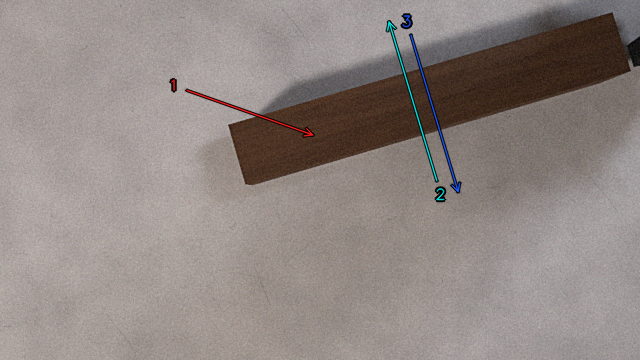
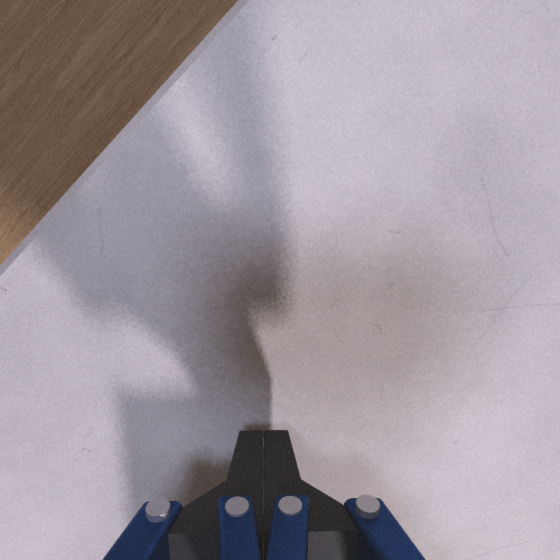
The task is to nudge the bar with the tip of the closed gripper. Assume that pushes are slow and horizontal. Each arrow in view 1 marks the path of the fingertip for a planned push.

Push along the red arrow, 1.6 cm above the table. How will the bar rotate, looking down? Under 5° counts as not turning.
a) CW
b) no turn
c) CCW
c
